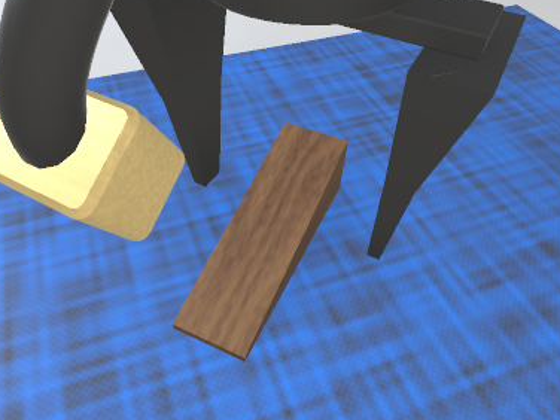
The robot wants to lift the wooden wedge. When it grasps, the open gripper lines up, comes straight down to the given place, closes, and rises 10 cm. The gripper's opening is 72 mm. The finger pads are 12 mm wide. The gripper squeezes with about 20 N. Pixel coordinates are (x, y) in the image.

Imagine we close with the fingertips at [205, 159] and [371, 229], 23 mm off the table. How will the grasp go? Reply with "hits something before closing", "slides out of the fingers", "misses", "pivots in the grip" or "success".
misses
